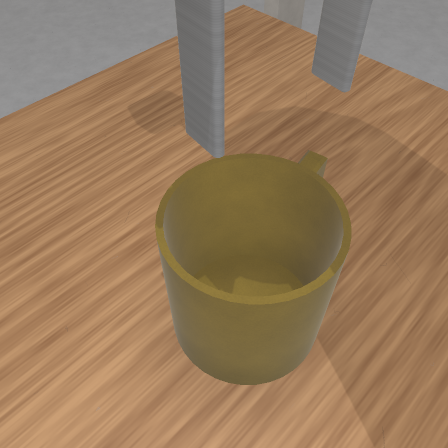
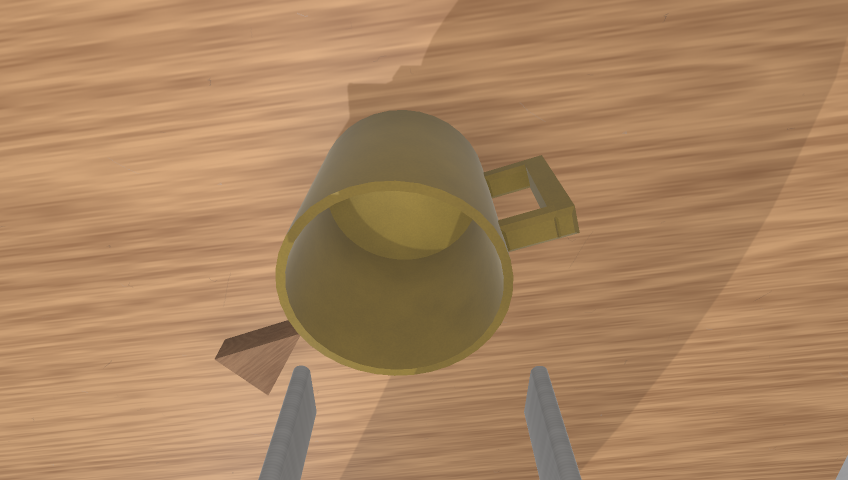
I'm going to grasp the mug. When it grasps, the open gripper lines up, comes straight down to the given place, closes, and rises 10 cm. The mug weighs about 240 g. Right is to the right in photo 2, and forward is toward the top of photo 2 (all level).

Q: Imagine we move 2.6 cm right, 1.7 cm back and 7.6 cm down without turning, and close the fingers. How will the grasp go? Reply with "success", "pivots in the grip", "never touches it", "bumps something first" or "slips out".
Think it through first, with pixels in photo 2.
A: Open fingertips: (414, 279) and (547, 279)
Their height above the table: 6.2 cm
Way in: clear.
The fingers overlap it by 2.6 cm from their tips.
Width at the pads: 0.9 cm
Once gripped, the pads press on it head-on.
Weight: about 240 g
Center of mass: (412, 221), 3.7 cm horizontally from the middle of where it's gripped
The pads can hold that.
Answer: success

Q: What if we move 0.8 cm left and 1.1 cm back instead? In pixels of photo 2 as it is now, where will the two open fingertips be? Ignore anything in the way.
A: (288, 416) and (492, 416)

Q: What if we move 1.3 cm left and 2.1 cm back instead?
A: (277, 441) and (473, 441)

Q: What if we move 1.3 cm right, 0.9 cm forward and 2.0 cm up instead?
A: (347, 431) and (605, 431)
